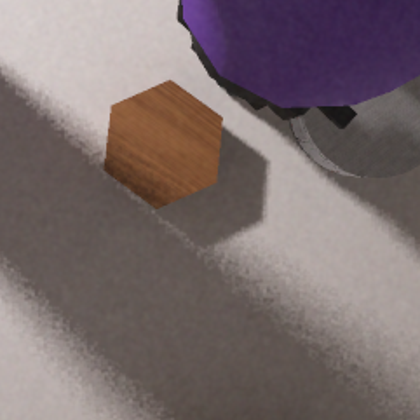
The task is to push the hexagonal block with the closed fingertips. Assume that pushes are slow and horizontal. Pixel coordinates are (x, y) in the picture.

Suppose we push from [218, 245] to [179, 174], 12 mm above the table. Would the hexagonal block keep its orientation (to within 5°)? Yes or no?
Yes
